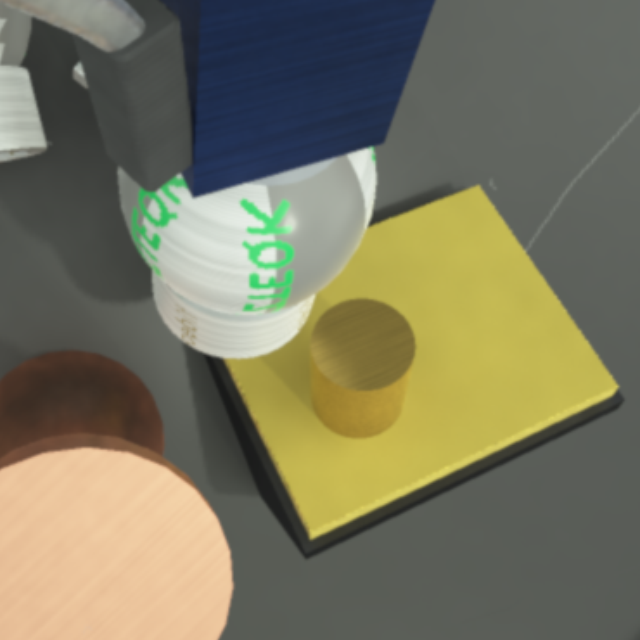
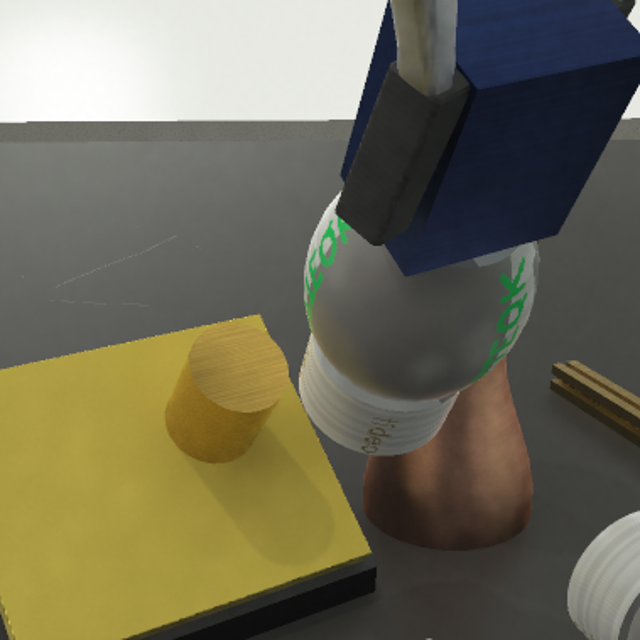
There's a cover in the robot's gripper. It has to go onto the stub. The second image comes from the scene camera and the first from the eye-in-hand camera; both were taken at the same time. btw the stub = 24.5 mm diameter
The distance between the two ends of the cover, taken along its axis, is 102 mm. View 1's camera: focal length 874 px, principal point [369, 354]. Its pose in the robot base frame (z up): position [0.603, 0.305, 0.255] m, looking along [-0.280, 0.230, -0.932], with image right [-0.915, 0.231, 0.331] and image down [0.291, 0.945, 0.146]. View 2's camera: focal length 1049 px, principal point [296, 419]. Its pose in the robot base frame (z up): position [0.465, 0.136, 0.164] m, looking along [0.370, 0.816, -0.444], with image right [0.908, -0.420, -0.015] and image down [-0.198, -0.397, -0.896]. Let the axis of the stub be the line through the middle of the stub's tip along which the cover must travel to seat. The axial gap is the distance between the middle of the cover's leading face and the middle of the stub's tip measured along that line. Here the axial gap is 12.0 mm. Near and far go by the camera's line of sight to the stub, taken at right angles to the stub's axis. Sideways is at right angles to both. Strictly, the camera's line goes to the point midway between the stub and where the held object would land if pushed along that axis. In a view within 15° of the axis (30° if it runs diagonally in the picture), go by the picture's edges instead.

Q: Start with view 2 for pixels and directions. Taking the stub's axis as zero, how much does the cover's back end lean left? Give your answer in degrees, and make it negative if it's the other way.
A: +9
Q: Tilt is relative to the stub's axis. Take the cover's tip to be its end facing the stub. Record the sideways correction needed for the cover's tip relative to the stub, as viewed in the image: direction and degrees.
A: Left, 9°
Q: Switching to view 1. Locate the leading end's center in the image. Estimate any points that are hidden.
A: [234, 286]
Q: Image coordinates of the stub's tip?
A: [363, 343]
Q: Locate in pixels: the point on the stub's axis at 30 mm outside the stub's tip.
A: [370, 272]
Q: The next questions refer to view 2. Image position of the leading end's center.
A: [373, 390]
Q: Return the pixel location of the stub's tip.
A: [239, 366]
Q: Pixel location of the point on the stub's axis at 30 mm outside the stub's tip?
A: [276, 296]
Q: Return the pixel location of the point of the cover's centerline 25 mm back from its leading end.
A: [400, 325]
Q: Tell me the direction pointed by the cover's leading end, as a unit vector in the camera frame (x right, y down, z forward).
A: [-0.16, 0.53, 0.83]
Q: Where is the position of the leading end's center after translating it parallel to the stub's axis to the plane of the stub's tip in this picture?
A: [355, 414]
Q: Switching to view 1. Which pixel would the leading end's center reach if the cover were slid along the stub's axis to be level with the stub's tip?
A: [238, 313]
